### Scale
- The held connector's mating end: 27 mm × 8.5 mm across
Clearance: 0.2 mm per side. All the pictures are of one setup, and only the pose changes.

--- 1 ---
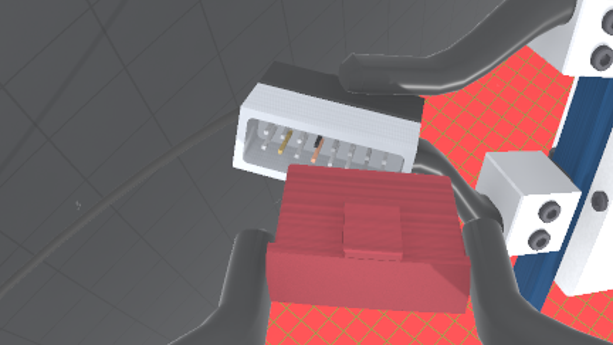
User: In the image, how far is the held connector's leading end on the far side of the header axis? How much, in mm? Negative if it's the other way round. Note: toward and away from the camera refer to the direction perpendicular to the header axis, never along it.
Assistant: +1.0
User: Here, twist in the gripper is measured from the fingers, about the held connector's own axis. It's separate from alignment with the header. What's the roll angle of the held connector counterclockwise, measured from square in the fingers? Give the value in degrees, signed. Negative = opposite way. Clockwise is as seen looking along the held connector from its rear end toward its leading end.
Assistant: -8
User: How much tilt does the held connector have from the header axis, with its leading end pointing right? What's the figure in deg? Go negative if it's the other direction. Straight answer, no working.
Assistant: -8
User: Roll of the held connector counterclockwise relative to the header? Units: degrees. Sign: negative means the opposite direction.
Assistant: +6

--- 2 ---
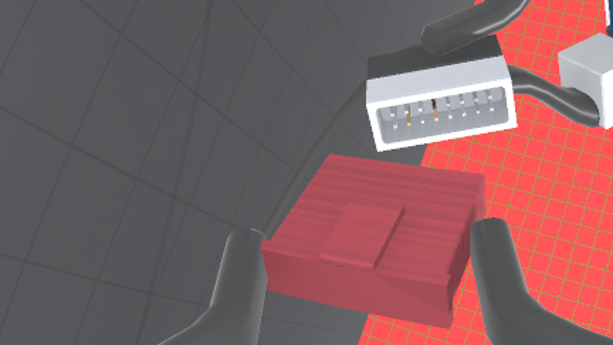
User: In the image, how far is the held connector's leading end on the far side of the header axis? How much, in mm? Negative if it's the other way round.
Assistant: -7.8
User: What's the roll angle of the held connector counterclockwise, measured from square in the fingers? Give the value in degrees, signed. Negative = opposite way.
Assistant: +4
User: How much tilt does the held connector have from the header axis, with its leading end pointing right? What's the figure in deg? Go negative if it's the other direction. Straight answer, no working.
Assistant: +20
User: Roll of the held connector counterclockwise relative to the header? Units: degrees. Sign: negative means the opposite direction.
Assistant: -6

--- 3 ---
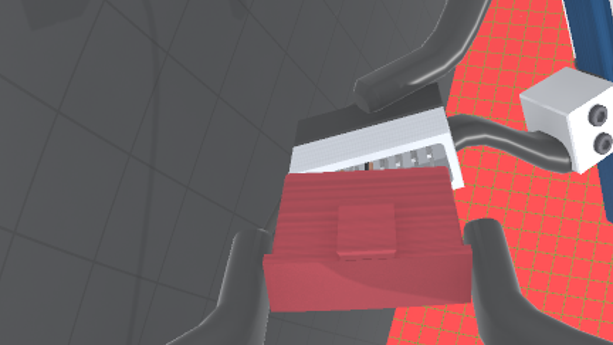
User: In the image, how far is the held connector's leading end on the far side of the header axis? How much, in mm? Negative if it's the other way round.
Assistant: -5.4
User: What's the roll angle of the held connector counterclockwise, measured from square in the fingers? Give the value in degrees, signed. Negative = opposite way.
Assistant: 0
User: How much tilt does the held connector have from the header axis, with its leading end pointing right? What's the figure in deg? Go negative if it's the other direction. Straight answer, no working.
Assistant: 0
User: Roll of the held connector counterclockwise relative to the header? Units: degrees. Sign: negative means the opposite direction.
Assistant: -14

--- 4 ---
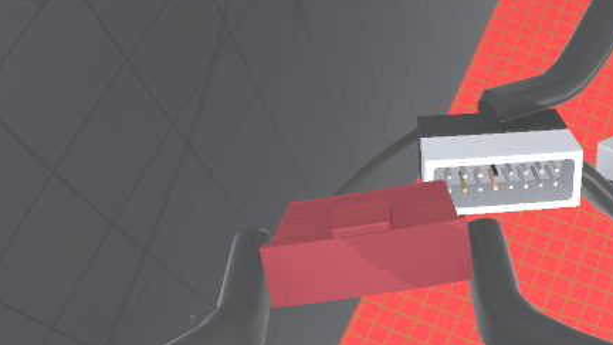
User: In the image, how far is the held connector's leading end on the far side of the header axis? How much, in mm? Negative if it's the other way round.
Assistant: -7.4
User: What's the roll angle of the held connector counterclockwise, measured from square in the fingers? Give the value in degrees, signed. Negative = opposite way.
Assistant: +6
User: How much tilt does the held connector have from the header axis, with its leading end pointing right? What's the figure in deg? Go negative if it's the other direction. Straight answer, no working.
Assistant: -2
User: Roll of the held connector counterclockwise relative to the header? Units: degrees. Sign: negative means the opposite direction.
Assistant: +6

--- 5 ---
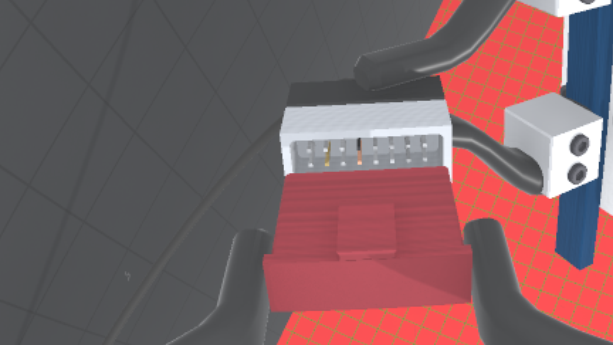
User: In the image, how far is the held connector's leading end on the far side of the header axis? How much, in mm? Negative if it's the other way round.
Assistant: 0.0
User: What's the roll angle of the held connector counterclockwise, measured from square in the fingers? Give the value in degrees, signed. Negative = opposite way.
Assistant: 0
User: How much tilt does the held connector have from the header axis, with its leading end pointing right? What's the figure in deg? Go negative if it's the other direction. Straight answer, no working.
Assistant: 0
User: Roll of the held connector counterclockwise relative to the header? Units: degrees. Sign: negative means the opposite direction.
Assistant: 0

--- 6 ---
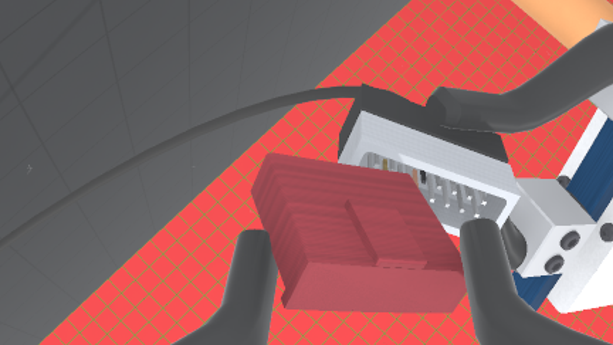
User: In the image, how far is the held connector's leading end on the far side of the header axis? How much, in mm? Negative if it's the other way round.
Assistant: -6.6
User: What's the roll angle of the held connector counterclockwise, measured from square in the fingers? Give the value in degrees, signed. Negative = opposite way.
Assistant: -29
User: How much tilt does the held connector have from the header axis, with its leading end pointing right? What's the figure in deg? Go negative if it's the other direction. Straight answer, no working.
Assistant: -20
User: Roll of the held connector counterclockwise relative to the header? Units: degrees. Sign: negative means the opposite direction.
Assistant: -1

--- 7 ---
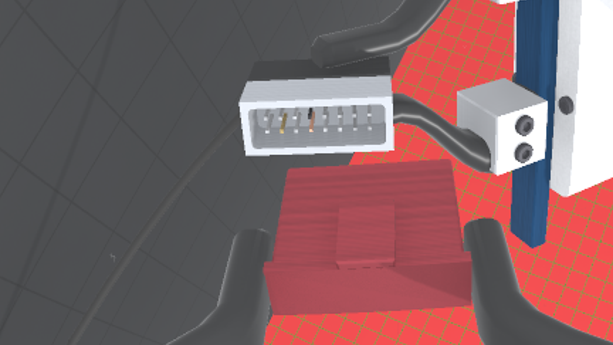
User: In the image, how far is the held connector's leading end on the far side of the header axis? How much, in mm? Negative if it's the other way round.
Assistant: -3.3
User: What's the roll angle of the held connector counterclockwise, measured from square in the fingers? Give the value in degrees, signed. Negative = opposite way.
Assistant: +2
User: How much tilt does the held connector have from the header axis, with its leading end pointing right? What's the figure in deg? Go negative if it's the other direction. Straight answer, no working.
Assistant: +1
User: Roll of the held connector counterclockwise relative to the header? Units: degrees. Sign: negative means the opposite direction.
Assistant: +2

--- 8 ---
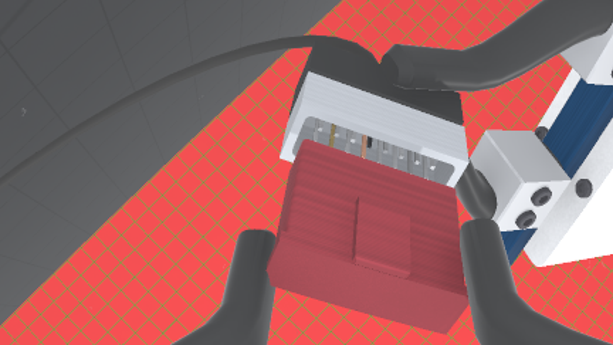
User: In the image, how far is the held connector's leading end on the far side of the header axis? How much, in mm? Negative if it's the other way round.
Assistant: 0.0
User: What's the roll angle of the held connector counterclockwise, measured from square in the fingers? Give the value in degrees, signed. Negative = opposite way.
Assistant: -25
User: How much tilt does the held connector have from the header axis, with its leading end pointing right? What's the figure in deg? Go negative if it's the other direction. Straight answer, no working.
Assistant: 0
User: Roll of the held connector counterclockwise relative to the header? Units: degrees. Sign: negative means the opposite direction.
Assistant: 0
